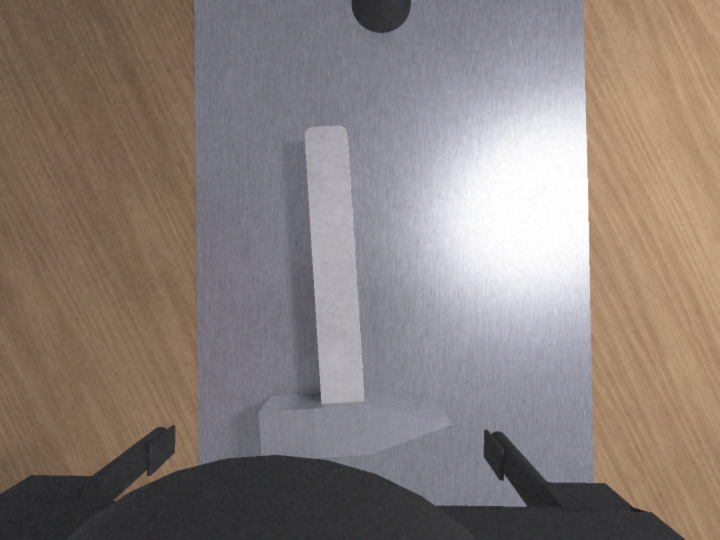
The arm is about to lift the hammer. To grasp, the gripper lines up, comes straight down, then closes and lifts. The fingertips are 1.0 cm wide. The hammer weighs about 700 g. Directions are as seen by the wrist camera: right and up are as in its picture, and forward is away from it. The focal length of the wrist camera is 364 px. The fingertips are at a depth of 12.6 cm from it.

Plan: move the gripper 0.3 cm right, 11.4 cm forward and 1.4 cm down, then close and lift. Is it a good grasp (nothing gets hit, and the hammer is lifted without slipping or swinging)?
Yes.

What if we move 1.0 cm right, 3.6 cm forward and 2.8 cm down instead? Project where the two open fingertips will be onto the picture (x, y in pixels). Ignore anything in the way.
(238, 464) and (477, 467)

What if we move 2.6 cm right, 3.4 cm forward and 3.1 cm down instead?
(274, 473) and (516, 476)
